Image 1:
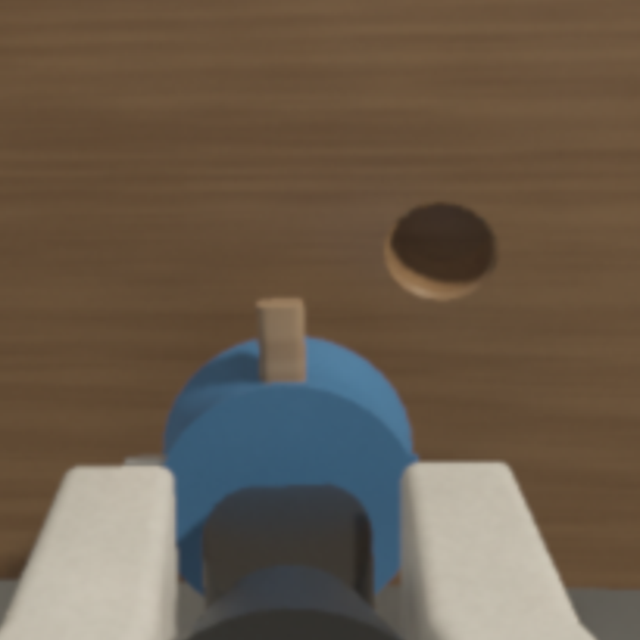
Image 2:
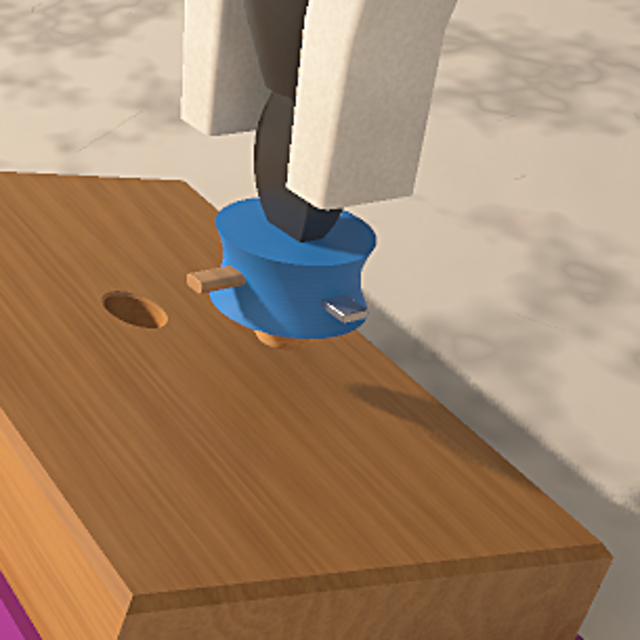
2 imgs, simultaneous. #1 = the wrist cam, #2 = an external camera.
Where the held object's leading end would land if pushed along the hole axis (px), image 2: (274, 362)
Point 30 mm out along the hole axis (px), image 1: (435, 456)
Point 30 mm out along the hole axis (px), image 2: (194, 127)

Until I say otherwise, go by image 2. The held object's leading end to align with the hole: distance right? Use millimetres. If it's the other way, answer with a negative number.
-21.1
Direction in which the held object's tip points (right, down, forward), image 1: [-0.01, -0.30, 0.95]
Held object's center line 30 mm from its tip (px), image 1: (288, 584)

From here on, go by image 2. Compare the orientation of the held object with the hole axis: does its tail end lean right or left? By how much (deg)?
Left, 12.3 degrees

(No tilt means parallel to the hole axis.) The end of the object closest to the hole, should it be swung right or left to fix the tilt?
It should be swung left.
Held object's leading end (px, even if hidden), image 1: (287, 423)
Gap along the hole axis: 4.4 mm
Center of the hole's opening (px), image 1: (441, 251)
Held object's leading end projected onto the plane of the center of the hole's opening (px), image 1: (290, 395)
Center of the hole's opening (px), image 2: (134, 309)
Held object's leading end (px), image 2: (283, 336)

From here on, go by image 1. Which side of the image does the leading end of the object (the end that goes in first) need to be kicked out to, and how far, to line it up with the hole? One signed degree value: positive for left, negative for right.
-4.2°

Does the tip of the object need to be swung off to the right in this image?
Yes.
